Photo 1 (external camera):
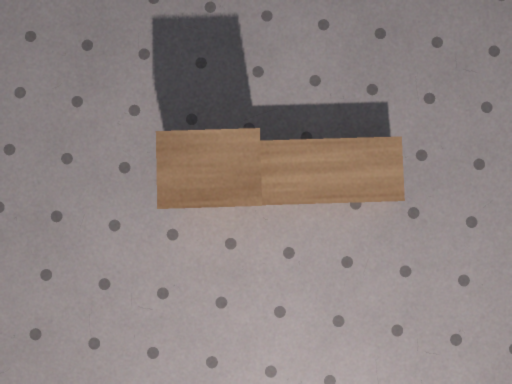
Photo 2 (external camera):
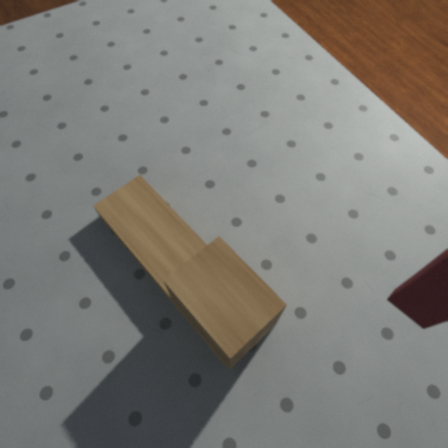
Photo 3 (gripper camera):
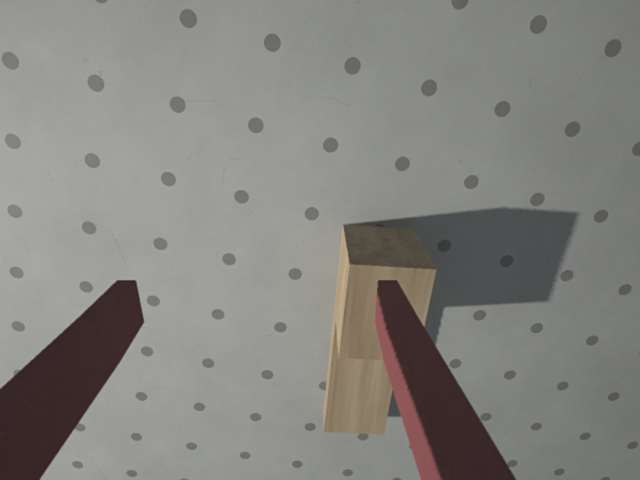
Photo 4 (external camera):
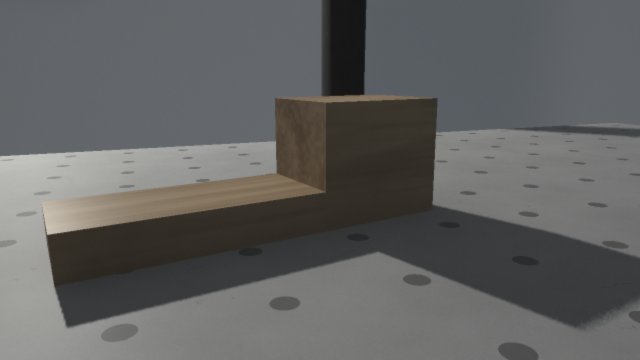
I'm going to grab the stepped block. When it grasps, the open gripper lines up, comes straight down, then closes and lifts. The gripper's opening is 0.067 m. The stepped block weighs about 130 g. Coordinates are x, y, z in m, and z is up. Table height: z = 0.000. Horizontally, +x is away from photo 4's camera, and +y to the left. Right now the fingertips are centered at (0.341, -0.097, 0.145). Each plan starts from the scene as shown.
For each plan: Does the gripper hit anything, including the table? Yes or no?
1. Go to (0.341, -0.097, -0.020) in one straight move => Yes
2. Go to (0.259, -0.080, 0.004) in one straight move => Yes
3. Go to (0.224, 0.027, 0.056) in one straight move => No
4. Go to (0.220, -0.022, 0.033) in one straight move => No
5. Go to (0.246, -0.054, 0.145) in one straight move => No
